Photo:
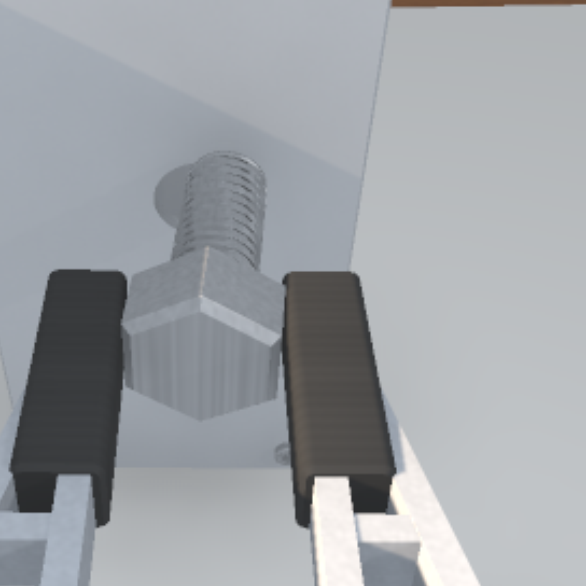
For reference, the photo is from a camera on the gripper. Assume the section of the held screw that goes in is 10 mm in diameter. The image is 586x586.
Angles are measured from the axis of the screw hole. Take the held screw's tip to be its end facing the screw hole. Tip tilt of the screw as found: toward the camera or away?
As found, the tip is tilted 3° away from the camera.
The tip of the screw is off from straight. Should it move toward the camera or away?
toward
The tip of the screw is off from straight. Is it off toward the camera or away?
away
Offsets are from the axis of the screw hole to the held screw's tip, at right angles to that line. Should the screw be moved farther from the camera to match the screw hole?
Yes
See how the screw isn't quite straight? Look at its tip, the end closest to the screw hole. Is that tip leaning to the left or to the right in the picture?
Right
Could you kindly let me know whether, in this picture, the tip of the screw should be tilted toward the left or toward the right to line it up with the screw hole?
The tip should be tilted toward the left.
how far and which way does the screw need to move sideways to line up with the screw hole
3 mm left
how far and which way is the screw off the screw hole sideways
3 mm right
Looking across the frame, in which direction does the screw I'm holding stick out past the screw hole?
To the right.
